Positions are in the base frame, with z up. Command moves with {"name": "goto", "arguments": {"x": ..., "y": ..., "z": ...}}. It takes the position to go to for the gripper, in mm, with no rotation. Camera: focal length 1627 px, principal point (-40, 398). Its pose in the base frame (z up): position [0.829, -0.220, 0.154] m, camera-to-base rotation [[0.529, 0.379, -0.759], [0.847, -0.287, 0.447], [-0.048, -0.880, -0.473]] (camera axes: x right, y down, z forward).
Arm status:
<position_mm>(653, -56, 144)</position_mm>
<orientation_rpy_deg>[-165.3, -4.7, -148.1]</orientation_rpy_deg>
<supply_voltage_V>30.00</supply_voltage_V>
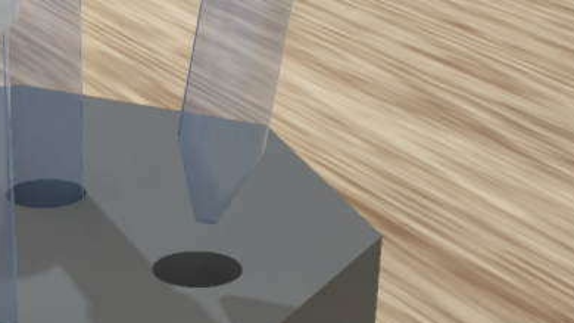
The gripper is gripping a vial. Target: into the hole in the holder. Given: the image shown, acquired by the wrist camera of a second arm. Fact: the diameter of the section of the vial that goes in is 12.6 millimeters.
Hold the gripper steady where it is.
{"name": "goto", "arguments": {"x": 653, "y": -56, "z": 144}}

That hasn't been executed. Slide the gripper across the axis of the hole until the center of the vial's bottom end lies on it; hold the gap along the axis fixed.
{"name": "goto", "arguments": {"x": 651, "y": -55, "z": 144}}
